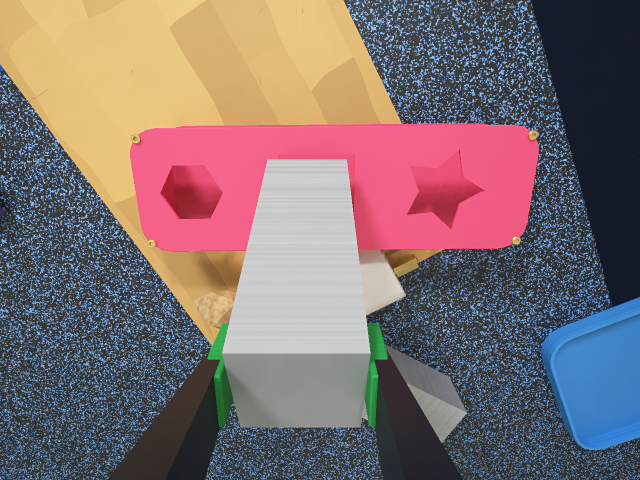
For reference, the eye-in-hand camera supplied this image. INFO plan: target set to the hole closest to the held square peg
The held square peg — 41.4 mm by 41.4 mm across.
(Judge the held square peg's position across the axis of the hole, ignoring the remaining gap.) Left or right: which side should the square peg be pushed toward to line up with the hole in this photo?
right

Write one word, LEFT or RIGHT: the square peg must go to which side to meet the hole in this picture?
RIGHT

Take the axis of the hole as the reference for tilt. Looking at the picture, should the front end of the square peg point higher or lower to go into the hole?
lower

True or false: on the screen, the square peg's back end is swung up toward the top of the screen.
False
